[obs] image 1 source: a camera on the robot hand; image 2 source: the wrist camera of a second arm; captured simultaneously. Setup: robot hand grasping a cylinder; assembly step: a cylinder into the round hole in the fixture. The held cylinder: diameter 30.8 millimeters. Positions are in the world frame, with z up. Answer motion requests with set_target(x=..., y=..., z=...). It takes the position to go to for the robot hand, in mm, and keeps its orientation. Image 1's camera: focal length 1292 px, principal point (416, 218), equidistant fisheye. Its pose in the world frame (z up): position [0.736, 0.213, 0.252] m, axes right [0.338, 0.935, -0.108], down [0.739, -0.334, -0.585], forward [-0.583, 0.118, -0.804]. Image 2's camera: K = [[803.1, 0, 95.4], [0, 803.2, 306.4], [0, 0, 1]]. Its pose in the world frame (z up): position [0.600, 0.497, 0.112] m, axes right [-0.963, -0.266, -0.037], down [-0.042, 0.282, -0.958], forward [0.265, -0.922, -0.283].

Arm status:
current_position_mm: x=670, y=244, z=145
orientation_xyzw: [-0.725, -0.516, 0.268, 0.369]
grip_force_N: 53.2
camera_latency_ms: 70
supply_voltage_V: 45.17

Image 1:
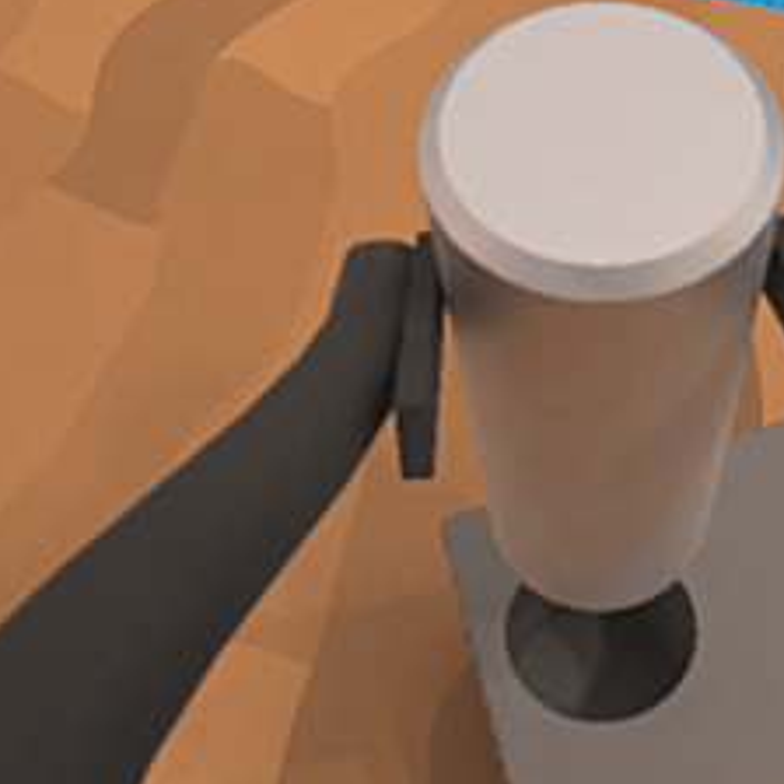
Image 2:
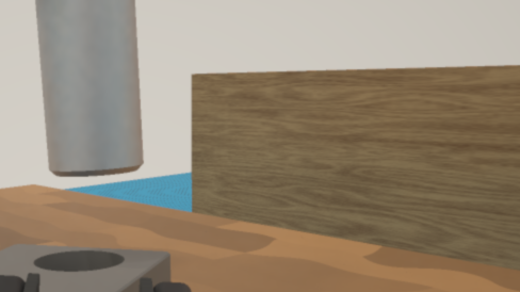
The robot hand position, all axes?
x=670, y=244, z=145
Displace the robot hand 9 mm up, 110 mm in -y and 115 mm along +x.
set_target(x=785, y=134, z=154)
